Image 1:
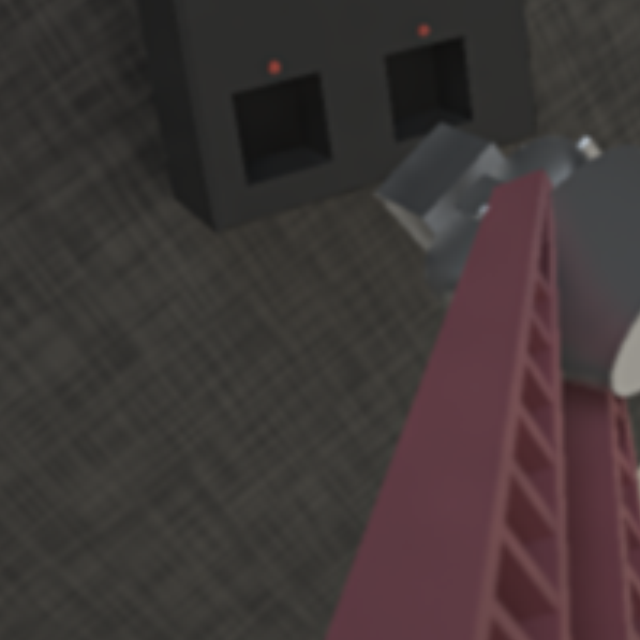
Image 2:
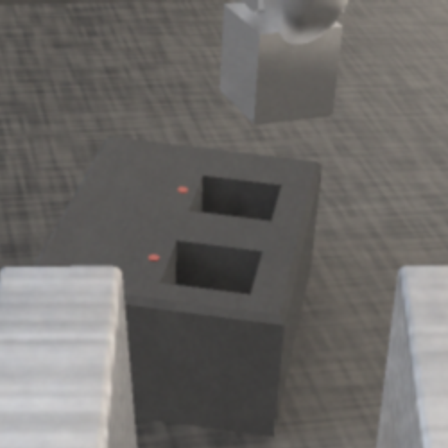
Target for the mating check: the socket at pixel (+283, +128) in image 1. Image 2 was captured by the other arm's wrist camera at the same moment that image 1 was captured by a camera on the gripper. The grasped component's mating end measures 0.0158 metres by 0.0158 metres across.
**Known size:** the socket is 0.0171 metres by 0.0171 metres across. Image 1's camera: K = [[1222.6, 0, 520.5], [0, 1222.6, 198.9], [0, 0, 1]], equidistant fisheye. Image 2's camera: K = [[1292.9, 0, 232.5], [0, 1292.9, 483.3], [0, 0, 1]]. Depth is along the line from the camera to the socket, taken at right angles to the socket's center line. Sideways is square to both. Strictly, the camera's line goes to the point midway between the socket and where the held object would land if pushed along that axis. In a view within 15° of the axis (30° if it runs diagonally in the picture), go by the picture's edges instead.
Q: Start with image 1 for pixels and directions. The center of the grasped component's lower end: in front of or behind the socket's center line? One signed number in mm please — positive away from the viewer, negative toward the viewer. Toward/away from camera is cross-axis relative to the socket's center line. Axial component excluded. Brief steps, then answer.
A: Image 1: leading end at (432,188), socket at (283,128)
Image 2: leading end at (275,104), socket at (212,266)
Let g be the gap along the axis, d the offset away from image 1's camera, and s the offset downward in image 1
s ≈ -2.5 mm
In image 1 it looks 26.2 mm out along the axis: 0.43 g + 0.9 d + 0.01 s = 26.2
In image 2 it looks 30.2 mm out along the axis: 0.87 g + 0.33 d - 0.36 s = 30.2
Solving: g = 27.6 mm, d = 15.9 mm
Final answer: 15.9
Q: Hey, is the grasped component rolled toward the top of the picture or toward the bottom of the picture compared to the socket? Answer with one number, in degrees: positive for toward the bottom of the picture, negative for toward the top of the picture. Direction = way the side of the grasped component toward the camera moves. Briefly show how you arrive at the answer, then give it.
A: Across its leading end, its midline runs from (402,221) to (463,155)
Matched to the socket, that would run from (392,200) to (471,176)
So it's rolled about 32° toward the bottom of the picture
Final answer: 32
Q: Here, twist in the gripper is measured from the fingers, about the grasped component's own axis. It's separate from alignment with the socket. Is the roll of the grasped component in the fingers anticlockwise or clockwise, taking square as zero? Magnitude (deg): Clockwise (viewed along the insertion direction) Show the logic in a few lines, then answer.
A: Across its leading end, its midline runs from (402,221) to (463,155)
Square in the fingers, that would run from (398,216) to (466,160)
So it's rolled about 8° anticlockwise
Final answer: anticlockwise, 8°
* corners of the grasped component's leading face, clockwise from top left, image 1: (438,125), (487,185), (427,250), (375,191)
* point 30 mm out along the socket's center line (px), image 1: (357,167)
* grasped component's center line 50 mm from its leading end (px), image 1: (620,280)
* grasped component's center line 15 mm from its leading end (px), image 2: (281,23)
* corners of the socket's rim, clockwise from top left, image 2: (176,240), (262,251), (250,294), (159,282)
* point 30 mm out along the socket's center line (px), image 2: (220,115)
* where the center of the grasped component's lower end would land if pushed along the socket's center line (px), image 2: (264,238)
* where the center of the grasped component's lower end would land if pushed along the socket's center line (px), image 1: (359,151)
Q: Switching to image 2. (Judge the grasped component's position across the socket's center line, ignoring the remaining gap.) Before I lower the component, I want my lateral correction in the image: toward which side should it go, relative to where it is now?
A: The left.
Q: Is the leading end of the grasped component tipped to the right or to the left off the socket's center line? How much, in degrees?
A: 0°
